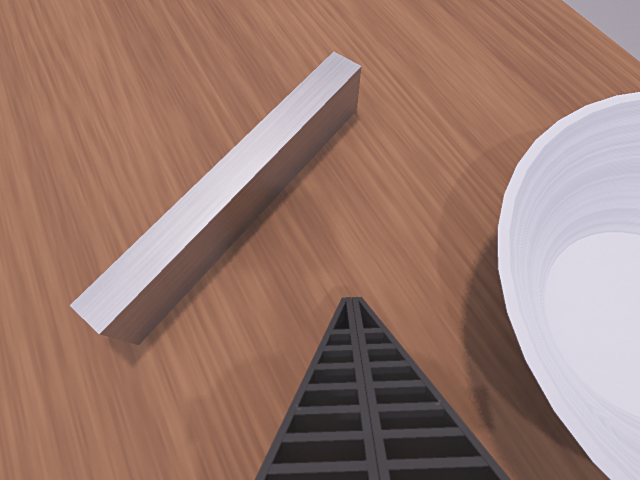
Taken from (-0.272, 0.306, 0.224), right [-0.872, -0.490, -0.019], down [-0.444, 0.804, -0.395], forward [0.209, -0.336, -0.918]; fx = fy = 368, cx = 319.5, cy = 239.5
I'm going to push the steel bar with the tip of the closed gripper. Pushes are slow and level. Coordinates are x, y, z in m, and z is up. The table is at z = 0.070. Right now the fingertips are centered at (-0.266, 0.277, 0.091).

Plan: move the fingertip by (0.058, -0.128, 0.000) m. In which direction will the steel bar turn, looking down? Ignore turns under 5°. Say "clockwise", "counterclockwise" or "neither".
neither

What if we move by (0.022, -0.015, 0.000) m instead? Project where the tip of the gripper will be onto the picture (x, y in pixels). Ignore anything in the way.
(319, 251)

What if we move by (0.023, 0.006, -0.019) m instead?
(294, 309)
